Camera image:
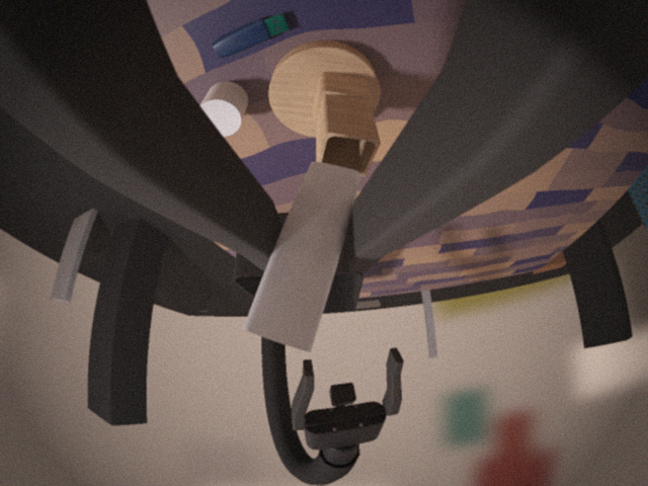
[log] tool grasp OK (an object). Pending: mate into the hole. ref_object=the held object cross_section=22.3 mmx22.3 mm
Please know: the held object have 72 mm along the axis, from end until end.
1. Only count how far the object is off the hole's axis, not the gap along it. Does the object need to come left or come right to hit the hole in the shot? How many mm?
Right, 7.0 mm
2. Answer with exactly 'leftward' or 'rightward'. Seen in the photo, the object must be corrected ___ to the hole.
rightward
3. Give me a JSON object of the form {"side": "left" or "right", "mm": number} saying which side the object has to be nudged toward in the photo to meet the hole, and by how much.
{"side": "right", "mm": 7.0}
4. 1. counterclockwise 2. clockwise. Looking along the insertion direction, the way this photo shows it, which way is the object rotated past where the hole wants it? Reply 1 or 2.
1
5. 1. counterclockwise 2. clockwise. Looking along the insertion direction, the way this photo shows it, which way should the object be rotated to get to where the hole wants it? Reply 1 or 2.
2
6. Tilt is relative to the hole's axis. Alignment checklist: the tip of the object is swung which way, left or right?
right
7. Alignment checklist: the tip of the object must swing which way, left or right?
left
